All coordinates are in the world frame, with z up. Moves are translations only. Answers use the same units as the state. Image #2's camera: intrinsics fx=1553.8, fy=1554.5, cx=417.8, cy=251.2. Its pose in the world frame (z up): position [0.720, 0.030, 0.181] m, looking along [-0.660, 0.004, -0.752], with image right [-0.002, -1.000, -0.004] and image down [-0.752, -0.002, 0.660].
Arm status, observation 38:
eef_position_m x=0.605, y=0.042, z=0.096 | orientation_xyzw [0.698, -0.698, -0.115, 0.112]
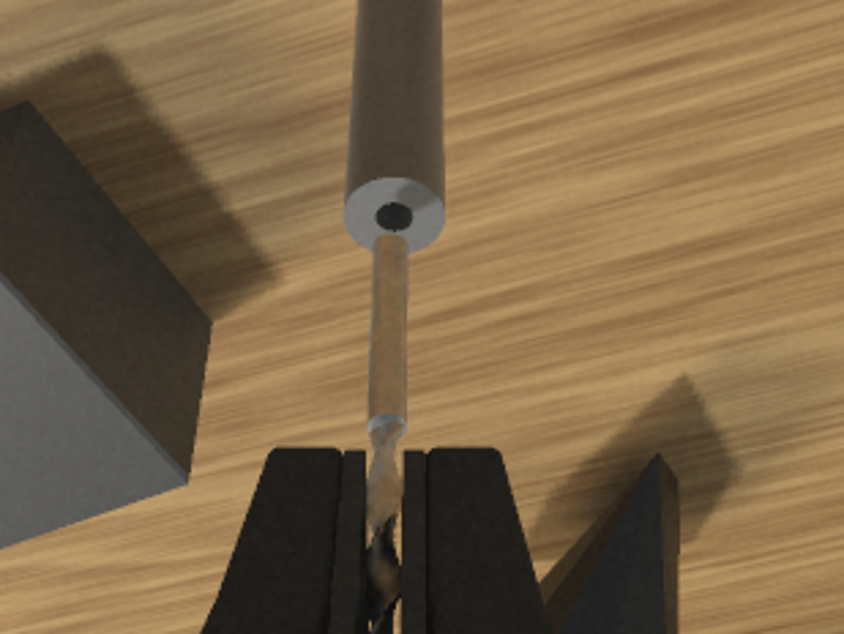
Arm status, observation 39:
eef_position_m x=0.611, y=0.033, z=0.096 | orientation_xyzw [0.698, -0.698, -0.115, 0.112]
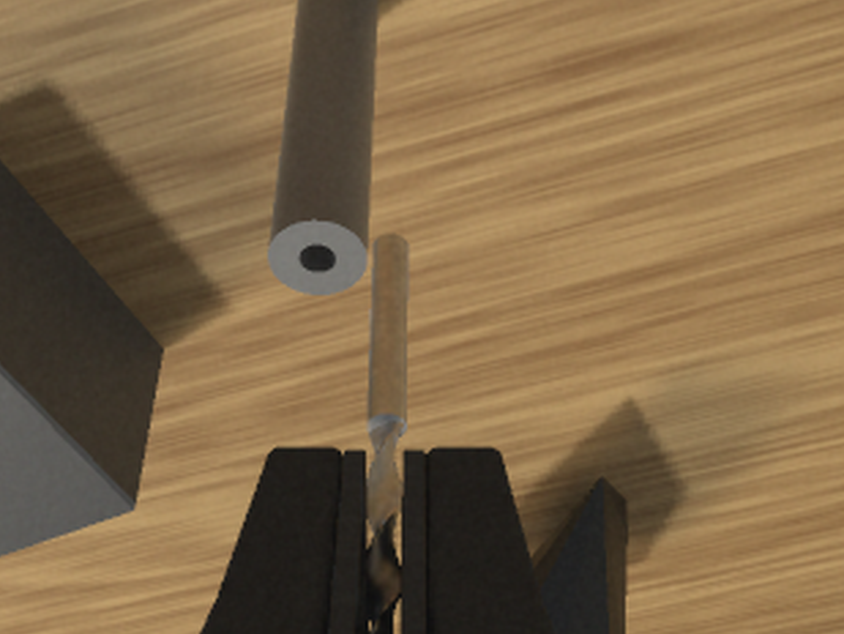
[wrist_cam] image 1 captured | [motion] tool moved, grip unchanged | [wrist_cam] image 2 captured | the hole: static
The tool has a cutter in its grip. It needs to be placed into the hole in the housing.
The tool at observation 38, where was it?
x=0.605, y=0.042, z=0.096
